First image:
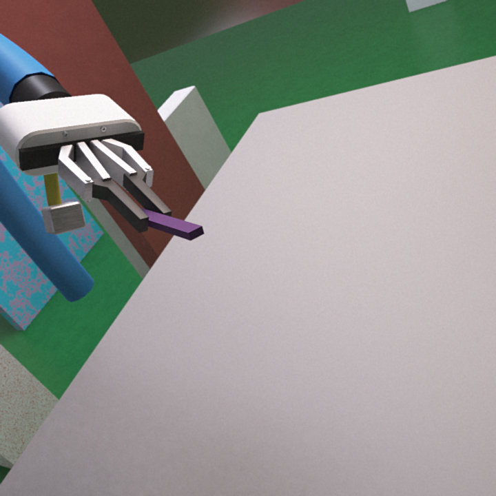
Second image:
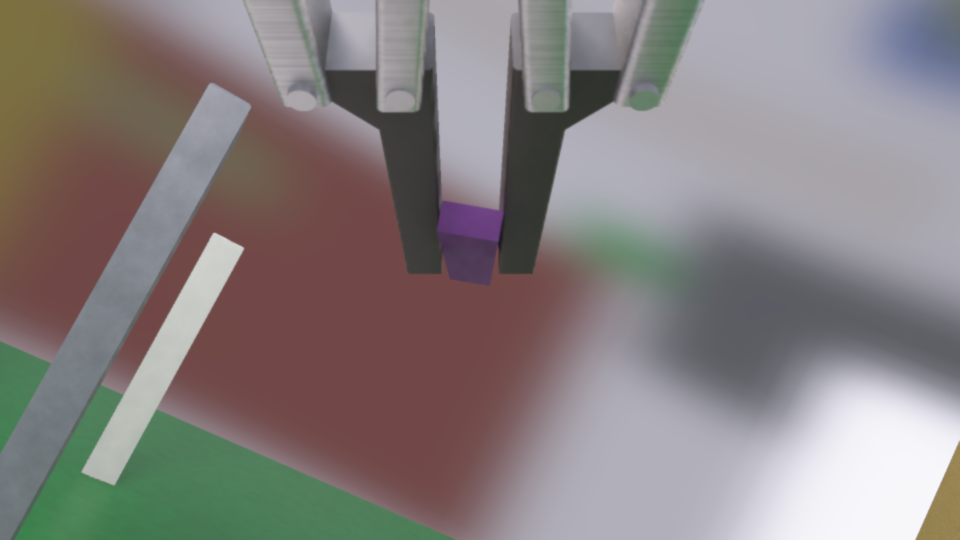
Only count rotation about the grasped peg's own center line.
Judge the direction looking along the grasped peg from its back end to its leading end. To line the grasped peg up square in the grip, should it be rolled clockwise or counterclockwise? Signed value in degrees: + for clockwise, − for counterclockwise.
-10
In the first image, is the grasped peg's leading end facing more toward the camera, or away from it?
Toward
